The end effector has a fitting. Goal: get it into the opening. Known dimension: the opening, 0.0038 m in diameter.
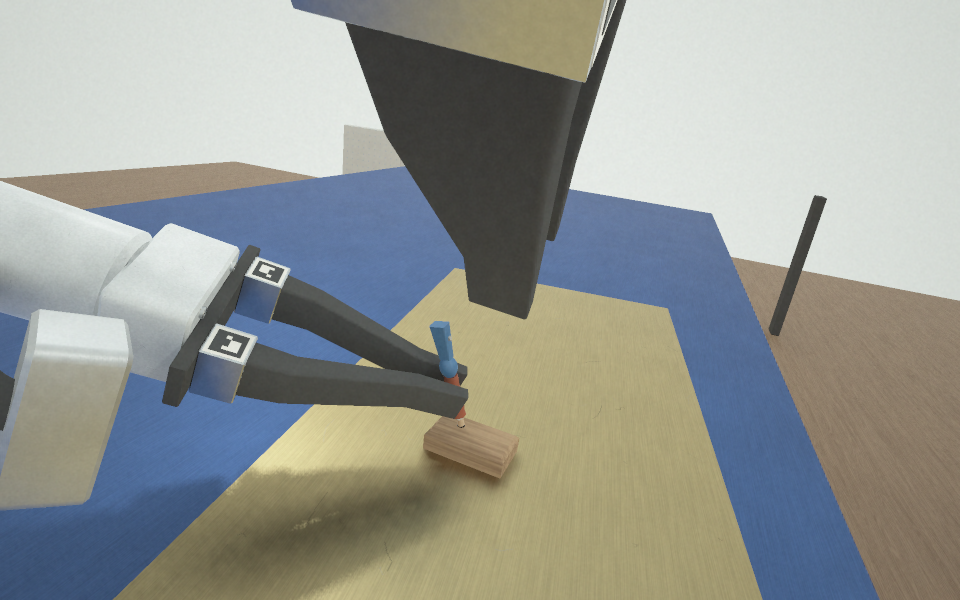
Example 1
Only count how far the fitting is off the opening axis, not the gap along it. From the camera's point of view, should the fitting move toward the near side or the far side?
Toward the far side.

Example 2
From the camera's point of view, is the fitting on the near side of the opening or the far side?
The near side.

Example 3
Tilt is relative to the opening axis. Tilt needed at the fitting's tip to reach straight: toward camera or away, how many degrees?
Toward, 4°

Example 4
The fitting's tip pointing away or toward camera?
away

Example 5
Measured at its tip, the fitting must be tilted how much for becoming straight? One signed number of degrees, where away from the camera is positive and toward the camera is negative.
-4°

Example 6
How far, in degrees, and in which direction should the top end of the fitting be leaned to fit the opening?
16° to the right
